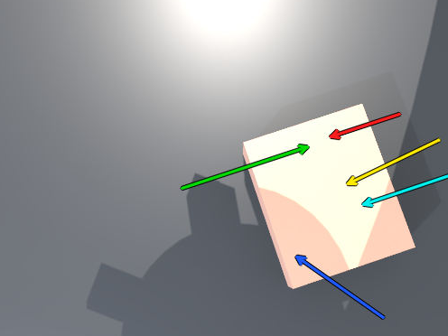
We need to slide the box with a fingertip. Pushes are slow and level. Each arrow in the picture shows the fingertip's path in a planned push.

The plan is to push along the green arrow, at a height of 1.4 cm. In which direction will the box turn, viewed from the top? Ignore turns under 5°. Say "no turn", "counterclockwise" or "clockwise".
clockwise
